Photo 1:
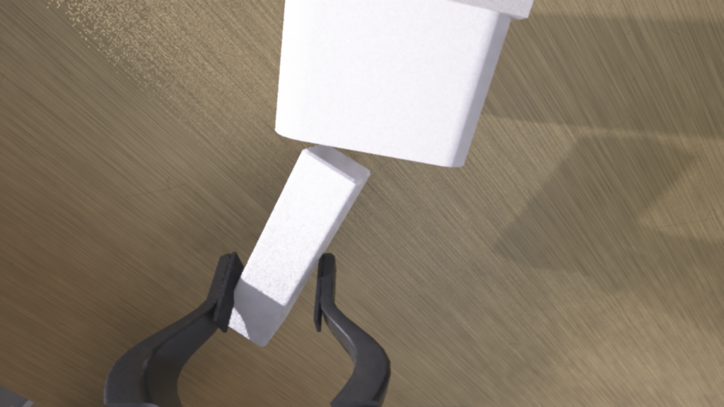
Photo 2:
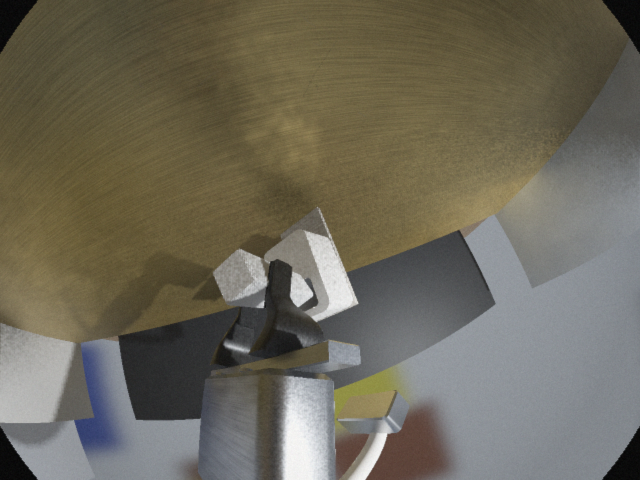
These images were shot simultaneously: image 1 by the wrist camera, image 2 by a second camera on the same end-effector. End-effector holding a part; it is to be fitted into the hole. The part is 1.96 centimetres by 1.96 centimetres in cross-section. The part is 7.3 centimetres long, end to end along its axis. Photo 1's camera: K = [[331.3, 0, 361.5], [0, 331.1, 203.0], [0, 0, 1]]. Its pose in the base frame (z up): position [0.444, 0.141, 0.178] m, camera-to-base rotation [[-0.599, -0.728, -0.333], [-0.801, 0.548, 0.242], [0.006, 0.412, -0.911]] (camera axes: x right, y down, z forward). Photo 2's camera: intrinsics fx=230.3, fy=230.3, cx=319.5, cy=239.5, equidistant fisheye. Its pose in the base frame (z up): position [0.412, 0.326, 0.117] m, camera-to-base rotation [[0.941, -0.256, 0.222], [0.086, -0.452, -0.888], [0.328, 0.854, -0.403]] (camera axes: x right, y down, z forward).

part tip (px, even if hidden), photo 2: (296, 292)
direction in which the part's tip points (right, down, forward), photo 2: [0.30, 0.30, 0.91]
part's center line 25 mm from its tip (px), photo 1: (306, 223)
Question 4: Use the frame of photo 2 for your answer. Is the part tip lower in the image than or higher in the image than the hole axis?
higher
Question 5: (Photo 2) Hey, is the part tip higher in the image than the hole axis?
yes
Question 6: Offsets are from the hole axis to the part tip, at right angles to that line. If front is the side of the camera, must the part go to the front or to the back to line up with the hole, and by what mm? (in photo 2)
To the back, 1.8 mm.
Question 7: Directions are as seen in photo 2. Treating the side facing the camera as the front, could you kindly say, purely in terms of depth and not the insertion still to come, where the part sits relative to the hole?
In front of it
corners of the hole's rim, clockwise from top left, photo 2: (288, 287), (309, 276), (319, 304), (297, 314)
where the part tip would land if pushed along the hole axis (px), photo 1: (345, 131)
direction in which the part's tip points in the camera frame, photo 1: [0.48, -0.80, -0.35]
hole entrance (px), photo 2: (303, 295)
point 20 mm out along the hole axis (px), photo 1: (342, 195)
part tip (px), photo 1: (340, 160)
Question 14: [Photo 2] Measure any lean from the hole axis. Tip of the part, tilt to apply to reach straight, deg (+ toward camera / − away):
18°
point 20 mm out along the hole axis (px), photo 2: (284, 296)
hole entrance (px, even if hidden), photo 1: (353, 134)
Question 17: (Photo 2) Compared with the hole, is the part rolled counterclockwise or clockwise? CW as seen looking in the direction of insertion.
counterclockwise
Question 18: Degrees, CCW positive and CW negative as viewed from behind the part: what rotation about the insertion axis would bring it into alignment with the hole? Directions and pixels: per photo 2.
-15°
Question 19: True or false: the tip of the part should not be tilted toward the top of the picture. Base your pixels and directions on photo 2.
False
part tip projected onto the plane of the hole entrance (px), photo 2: (304, 292)
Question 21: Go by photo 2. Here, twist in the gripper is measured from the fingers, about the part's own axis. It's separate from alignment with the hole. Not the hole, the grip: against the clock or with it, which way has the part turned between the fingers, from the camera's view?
against
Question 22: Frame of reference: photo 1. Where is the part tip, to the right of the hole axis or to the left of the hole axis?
left
